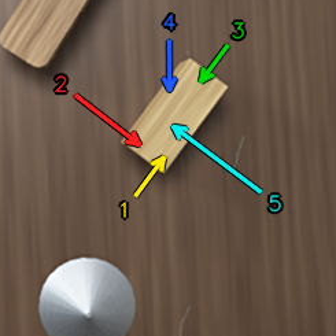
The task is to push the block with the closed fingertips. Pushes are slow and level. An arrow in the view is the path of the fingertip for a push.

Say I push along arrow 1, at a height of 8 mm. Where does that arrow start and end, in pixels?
From (136, 195) to (163, 157)

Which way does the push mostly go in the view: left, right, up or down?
up

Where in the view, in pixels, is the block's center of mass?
(172, 115)

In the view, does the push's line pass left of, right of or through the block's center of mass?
Right of it

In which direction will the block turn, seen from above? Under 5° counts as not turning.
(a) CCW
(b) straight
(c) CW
a
